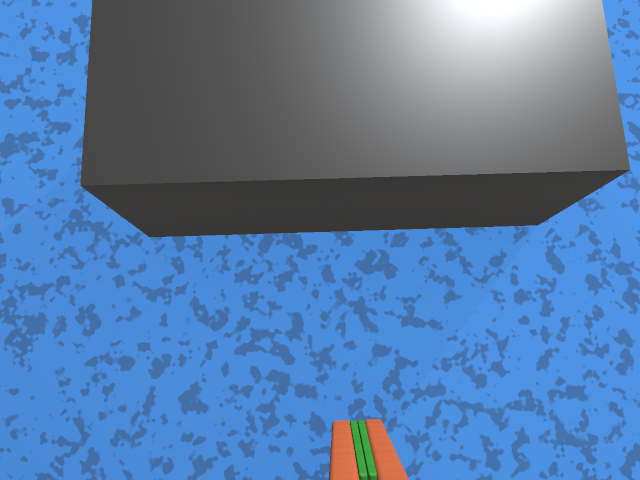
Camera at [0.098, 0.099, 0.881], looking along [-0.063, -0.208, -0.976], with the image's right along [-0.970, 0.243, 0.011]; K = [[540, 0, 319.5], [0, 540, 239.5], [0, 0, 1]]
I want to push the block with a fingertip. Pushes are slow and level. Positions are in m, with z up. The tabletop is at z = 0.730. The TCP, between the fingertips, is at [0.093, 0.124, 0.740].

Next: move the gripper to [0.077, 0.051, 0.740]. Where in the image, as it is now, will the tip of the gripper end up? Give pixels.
[347, 166]

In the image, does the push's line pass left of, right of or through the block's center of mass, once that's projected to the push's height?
Through it

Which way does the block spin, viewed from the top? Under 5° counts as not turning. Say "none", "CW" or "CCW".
none

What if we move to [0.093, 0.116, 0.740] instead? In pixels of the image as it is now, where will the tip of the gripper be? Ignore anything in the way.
[350, 422]
